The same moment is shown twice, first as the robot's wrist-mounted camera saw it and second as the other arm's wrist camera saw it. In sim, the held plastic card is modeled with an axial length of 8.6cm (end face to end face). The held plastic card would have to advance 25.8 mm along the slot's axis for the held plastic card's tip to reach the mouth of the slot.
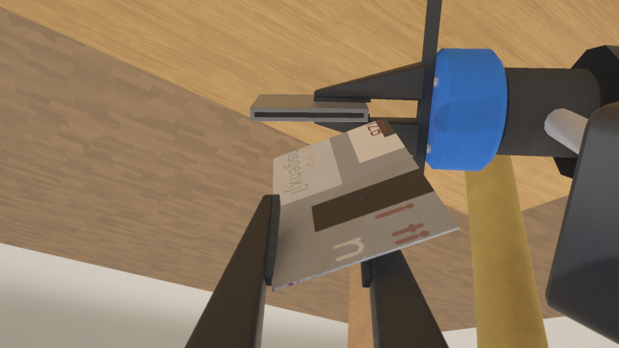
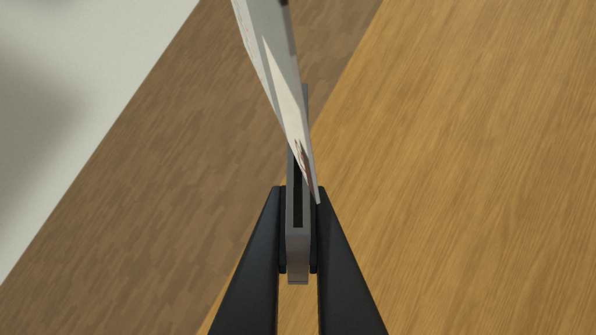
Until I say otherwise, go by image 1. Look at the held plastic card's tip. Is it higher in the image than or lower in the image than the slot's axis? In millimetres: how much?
Lower, 5 mm

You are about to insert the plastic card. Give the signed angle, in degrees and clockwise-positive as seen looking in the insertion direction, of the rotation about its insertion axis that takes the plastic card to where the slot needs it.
+21°

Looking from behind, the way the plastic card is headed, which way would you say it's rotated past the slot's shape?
Counterclockwise.

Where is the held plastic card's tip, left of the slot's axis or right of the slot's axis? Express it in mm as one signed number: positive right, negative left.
10

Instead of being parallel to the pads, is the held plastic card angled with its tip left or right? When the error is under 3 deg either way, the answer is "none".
Left

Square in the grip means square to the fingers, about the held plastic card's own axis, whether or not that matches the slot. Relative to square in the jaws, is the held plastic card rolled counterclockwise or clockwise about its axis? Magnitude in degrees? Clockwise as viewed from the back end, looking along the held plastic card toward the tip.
Counterclockwise, 20 deg

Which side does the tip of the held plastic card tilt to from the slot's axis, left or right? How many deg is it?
Left, 5 deg

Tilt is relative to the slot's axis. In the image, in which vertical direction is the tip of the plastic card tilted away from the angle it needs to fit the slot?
Up
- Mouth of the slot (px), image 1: (309, 115)
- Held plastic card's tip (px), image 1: (328, 139)
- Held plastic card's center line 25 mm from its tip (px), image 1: (335, 163)
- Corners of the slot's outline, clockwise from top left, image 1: (254, 112), (364, 112), (364, 118), (254, 117)
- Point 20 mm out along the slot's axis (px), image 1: (308, 124)
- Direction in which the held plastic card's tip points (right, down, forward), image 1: [-0.07, -0.46, 0.88]
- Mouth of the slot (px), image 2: (298, 148)
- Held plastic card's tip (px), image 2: (277, 114)
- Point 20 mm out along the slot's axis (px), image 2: (298, 103)
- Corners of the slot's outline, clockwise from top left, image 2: (294, 86), (301, 86), (302, 227), (293, 227)
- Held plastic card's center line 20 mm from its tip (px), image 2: (262, 55)
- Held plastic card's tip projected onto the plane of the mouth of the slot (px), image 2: (281, 173)
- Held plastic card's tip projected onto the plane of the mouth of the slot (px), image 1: (327, 125)

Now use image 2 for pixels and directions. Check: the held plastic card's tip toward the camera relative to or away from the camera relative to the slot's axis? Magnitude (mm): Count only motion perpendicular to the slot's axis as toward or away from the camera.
Toward, 9 mm

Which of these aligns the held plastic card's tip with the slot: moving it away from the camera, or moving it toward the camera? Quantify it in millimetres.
Away, 9 mm
